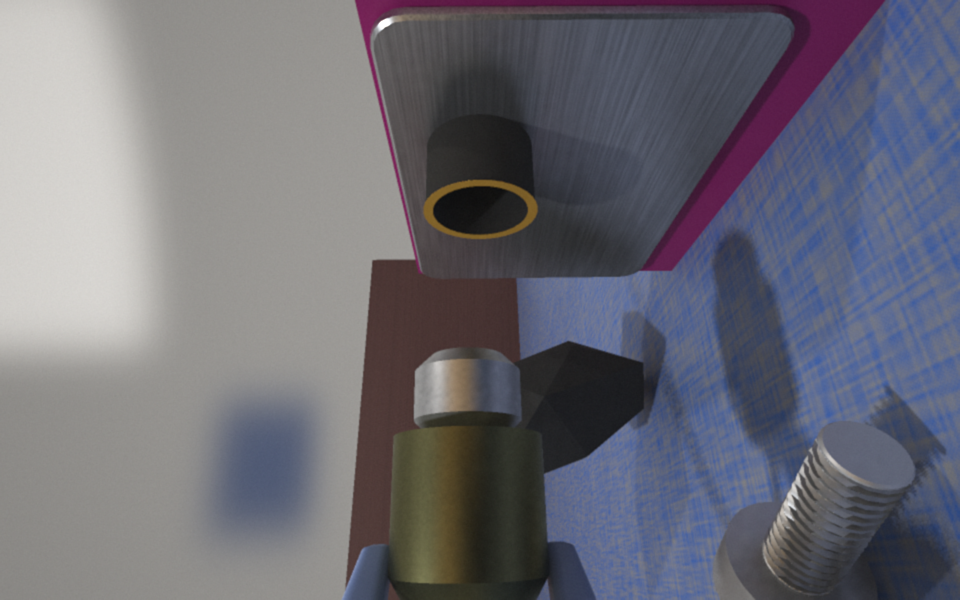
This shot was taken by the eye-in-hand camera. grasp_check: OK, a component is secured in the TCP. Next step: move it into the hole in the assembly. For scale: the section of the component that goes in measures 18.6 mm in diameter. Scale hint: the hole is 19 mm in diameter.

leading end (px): [467, 357]
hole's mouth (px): [480, 212]
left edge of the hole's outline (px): [432, 212]
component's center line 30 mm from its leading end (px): [468, 539]
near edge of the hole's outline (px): [480, 185]
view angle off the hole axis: 60°
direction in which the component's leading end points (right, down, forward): [-0.01, -0.93, 0.37]
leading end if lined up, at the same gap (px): [482, 357]
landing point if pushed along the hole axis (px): [466, 212]
